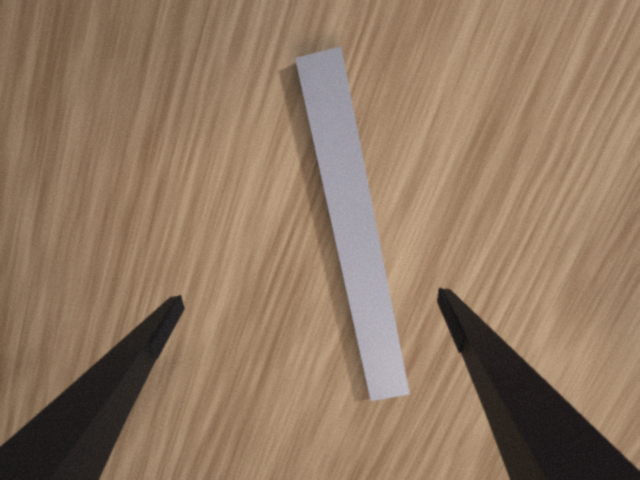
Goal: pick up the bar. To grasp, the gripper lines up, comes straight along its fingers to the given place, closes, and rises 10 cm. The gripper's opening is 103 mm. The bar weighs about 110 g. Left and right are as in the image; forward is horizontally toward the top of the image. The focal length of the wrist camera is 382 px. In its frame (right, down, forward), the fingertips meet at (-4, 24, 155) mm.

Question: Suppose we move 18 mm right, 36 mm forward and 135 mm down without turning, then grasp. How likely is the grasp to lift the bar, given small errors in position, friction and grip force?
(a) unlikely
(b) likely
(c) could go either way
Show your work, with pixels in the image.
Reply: Open fingertips: (273, 188) and (414, 183)
Their height above the table: 17 mm
Way in: clear.
Between the pads: nothing. They close 3 mm short of it.
Answer: a

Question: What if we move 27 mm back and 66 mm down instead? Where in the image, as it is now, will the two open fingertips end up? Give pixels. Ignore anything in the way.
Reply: (228, 303) and (403, 298)

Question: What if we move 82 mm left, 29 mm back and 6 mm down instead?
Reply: (11, 355) and (239, 350)
